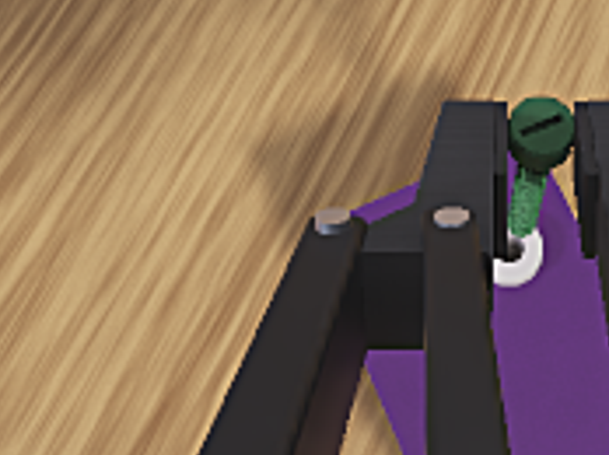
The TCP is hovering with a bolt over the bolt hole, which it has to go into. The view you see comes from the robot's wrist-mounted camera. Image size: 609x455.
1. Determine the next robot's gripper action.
Tilt the bolt's tail end 3° towards the camera, pivoting on its tip. Move the bolt 1.8 mm left and 2.1 mm towards the camera. Then slide it straight in.

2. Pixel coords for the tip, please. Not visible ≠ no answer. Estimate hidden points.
[521, 224]

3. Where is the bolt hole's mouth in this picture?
[509, 248]

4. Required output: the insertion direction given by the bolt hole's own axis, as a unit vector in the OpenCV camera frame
[-0.03, 0.41, 0.91]

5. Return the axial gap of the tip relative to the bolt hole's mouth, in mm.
10.2

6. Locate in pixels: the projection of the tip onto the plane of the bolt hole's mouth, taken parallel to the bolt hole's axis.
[519, 239]

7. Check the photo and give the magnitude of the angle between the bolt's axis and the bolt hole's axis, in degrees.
4
